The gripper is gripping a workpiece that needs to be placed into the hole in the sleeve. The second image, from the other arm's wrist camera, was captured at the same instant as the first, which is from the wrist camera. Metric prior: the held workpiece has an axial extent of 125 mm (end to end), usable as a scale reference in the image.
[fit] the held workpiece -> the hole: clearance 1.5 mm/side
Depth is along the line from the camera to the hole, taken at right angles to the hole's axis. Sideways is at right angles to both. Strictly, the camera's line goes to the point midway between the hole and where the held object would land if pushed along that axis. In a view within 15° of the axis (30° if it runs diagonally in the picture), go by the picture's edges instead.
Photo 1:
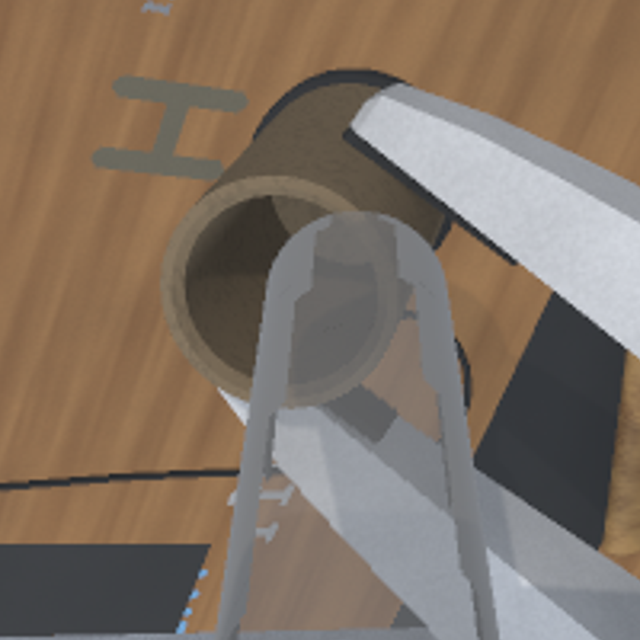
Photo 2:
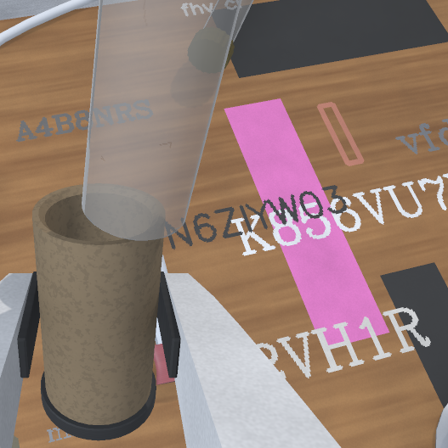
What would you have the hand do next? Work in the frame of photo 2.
Swing the workpiece's tail end 6° to the left and 7° further from the camera, pivoting on its tip. Shift the workpiece 7.8 mm to the left and 7.7 mm further from the camera. Then guide it straight in.
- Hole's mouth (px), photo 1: (278, 295)
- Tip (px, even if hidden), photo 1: (356, 296)
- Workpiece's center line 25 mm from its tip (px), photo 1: (356, 366)
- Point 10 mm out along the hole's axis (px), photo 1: (261, 320)
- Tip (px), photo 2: (133, 211)
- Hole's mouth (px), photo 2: (98, 210)
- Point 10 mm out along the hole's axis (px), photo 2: (98, 171)
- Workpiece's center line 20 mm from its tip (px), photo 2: (147, 125)
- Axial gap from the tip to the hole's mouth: 4.0 mm
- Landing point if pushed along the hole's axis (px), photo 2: (132, 227)
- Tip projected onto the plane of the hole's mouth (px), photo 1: (361, 287)

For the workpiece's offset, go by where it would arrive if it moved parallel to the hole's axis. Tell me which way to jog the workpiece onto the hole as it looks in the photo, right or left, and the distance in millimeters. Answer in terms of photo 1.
Left, 8.6 millimeters

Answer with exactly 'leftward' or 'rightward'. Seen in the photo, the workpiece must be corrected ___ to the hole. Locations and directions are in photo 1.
leftward

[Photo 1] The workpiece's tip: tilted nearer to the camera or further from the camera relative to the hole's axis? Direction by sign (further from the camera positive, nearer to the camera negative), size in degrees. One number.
5

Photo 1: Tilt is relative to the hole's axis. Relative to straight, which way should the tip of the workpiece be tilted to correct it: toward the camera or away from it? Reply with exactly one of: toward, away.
toward
